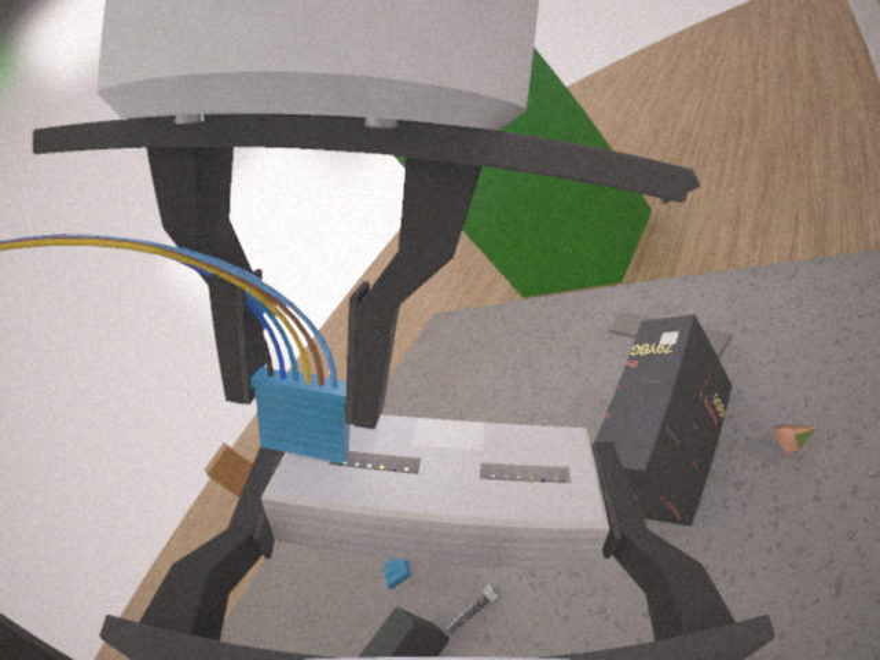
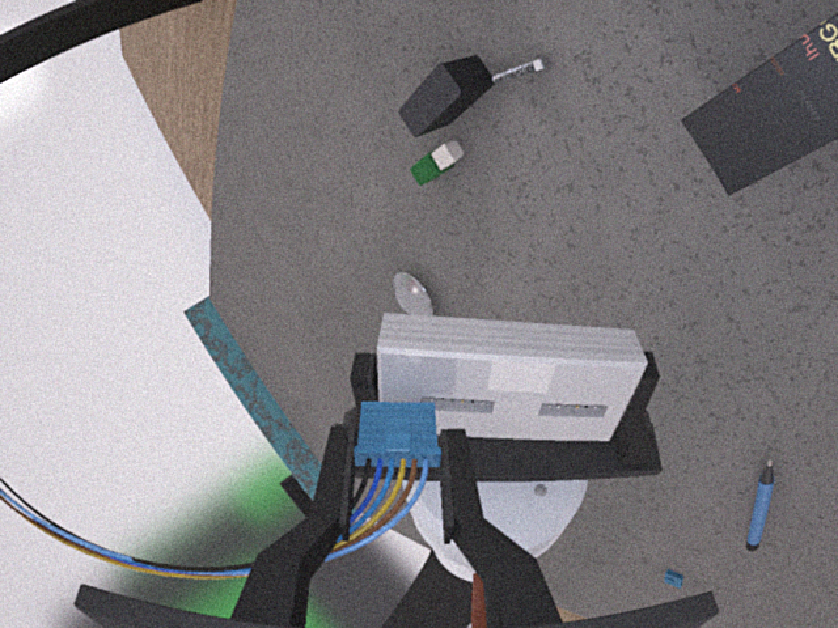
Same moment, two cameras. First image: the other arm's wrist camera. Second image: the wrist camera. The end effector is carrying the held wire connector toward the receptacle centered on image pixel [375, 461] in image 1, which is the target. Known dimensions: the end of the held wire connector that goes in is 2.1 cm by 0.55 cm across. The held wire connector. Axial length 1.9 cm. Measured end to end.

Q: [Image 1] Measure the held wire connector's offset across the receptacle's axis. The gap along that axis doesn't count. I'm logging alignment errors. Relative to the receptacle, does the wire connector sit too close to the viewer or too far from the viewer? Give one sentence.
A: It sits too far from the viewer.
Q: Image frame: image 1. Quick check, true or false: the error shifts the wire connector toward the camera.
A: False
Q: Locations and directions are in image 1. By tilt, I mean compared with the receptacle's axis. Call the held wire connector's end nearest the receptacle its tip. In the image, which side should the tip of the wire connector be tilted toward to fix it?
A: Right
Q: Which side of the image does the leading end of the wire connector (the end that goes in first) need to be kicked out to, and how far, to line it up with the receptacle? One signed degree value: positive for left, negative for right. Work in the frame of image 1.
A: -6°
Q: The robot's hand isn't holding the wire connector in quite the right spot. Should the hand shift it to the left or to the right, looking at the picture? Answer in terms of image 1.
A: It should shift it to the right.
